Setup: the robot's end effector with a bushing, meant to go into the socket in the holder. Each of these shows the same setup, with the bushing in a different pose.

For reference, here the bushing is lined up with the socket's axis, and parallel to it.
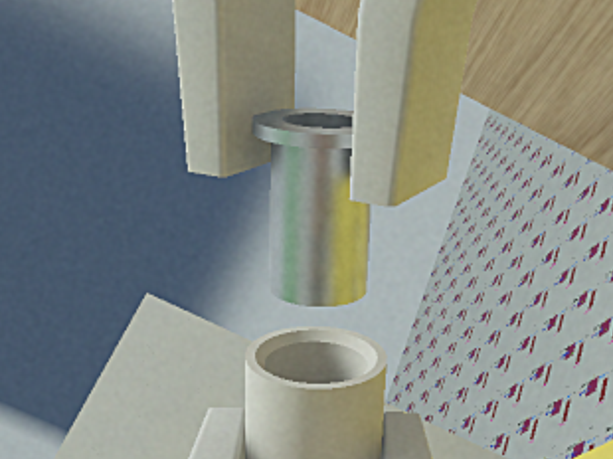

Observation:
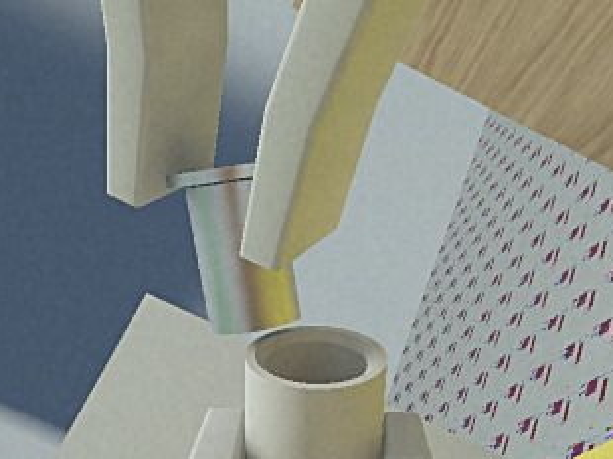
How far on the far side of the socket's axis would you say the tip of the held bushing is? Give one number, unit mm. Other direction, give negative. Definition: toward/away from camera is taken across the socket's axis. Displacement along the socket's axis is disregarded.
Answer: 7.6
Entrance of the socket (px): (316, 355)

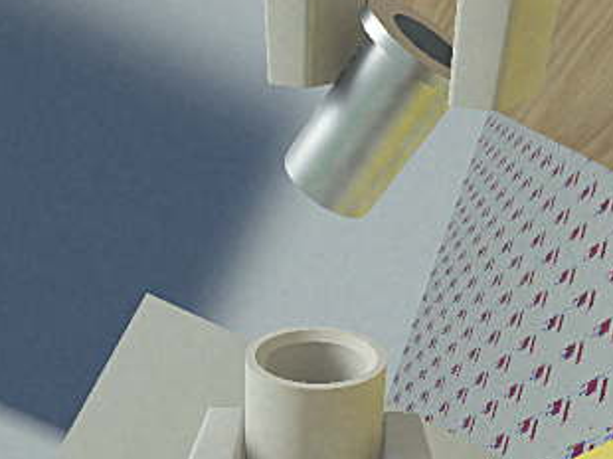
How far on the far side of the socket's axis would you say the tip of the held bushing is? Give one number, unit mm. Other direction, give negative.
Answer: 1.8
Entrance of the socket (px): (316, 355)

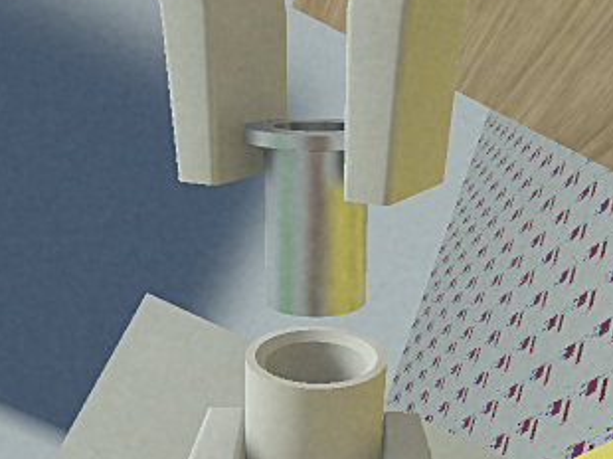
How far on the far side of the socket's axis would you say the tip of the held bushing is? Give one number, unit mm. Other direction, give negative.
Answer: -4.1
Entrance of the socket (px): (316, 355)
